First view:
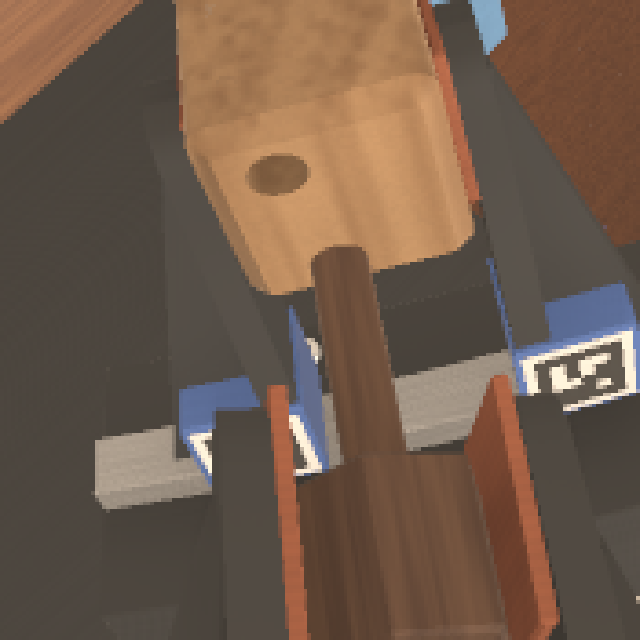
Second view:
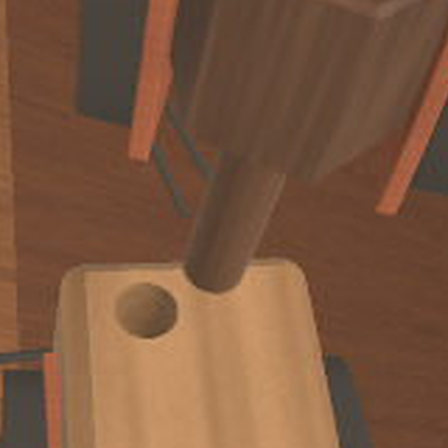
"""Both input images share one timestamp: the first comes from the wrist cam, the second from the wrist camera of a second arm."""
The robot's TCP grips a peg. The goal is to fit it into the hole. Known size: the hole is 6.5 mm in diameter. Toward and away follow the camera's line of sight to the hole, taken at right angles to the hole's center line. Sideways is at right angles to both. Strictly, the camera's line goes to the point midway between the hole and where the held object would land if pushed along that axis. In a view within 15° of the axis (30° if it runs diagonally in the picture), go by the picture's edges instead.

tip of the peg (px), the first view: (339, 262)
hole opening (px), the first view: (277, 175)
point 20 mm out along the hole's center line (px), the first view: (299, 338)
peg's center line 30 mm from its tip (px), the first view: (390, 544)
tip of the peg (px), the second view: (213, 266)
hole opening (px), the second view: (146, 310)
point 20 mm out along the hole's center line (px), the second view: (177, 192)
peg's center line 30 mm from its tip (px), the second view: (297, 36)
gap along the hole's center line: 1.1 cm
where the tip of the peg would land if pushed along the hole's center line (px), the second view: (192, 325)
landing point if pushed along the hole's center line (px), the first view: (324, 175)

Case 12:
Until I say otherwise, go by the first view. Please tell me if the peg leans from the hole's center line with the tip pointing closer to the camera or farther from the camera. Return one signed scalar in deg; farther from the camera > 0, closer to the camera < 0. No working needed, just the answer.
-1

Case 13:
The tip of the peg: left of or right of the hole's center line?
right

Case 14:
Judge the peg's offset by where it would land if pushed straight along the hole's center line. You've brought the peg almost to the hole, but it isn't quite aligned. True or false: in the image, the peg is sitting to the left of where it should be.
False

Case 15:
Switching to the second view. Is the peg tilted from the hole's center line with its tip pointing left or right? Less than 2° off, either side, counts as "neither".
neither
